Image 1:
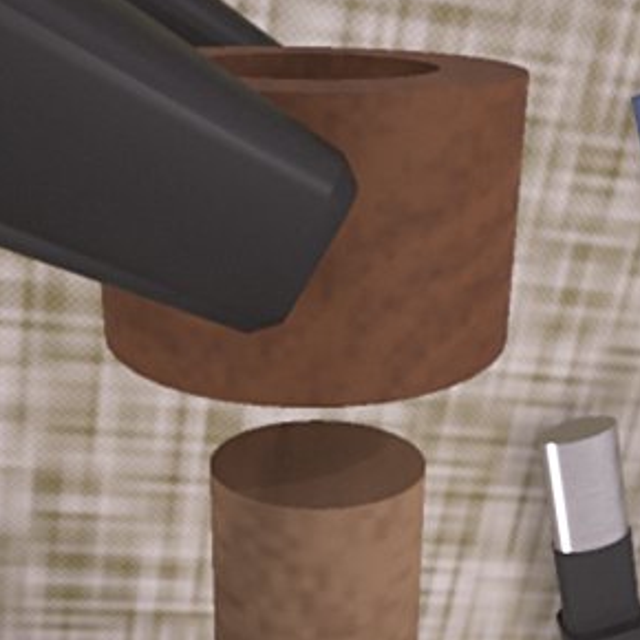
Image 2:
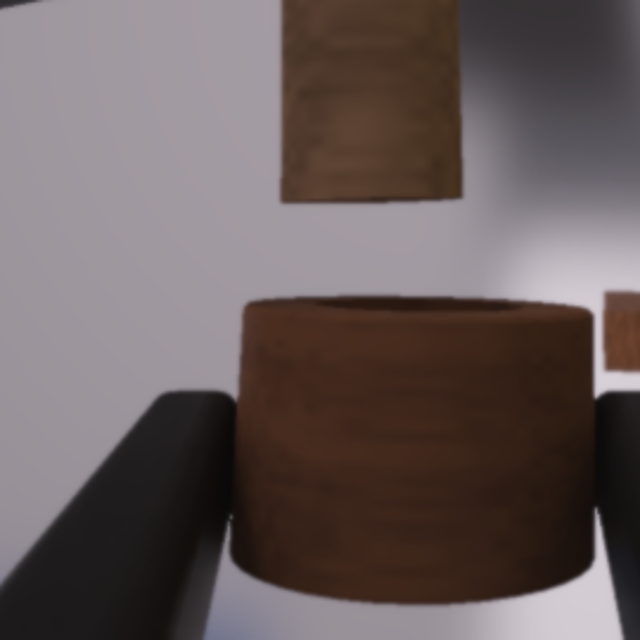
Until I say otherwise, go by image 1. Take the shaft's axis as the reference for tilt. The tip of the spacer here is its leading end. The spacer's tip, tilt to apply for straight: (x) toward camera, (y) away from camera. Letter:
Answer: x
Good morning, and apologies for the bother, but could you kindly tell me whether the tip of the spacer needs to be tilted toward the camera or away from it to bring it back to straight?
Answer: Toward
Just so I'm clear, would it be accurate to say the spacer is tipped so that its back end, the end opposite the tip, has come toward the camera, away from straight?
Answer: Yes
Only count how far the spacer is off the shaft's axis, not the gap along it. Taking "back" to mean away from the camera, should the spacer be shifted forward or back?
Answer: forward
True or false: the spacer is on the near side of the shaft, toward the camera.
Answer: False
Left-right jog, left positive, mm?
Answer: -1 mm
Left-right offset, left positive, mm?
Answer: 1 mm
